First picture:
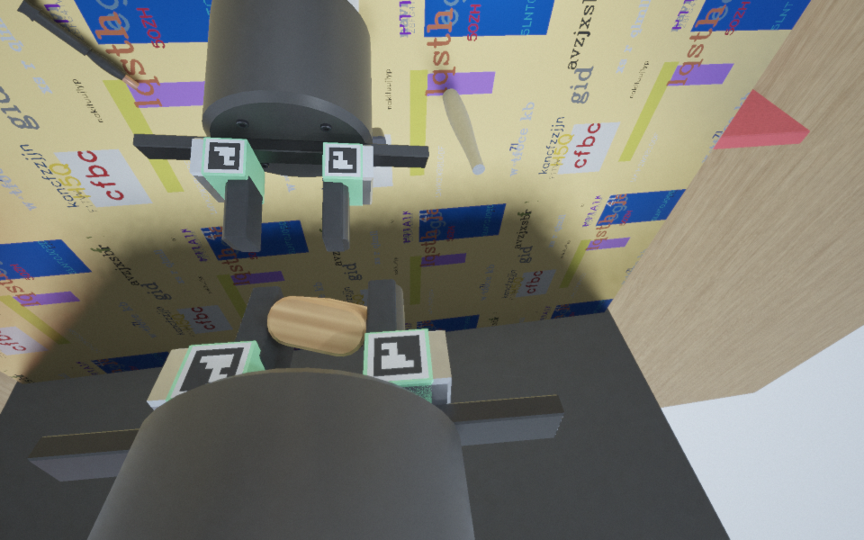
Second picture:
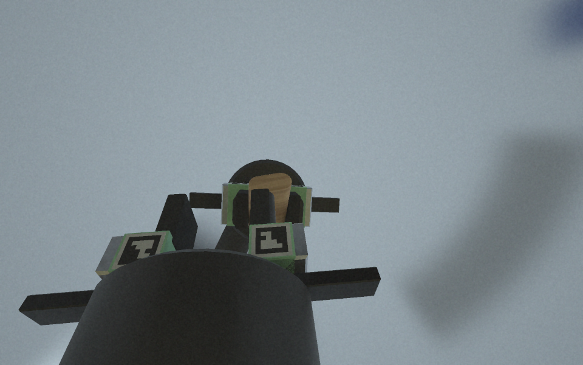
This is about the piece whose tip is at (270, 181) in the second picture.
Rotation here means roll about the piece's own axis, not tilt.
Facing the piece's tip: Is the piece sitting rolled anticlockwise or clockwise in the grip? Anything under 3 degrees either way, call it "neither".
Anticlockwise

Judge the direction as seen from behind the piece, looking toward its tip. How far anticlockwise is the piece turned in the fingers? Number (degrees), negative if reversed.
-16.1

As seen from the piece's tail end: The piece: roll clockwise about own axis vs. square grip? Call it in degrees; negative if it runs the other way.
+16.1
